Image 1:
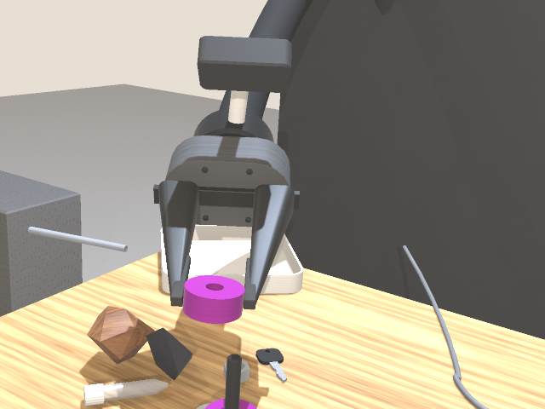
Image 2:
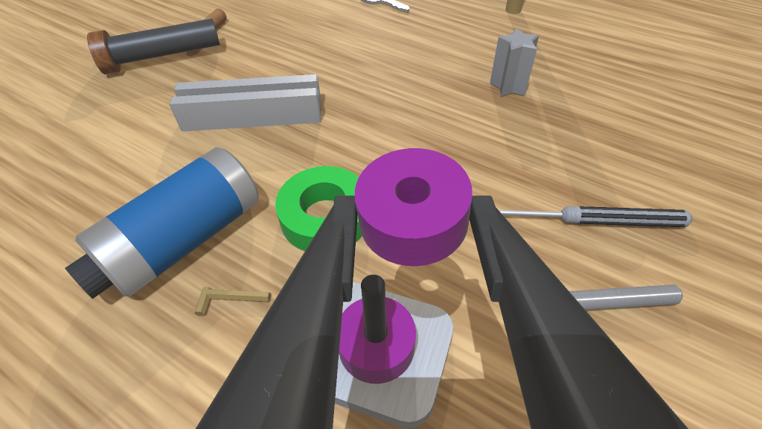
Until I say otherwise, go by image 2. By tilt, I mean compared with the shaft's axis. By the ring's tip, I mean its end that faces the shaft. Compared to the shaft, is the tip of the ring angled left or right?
Right.
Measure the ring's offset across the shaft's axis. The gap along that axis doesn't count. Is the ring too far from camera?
Yes
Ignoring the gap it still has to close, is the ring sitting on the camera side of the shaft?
No
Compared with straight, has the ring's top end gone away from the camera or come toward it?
Toward
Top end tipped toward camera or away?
toward
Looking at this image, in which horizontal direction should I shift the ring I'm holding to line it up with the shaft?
To the left.
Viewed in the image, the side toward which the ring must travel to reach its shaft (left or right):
Left
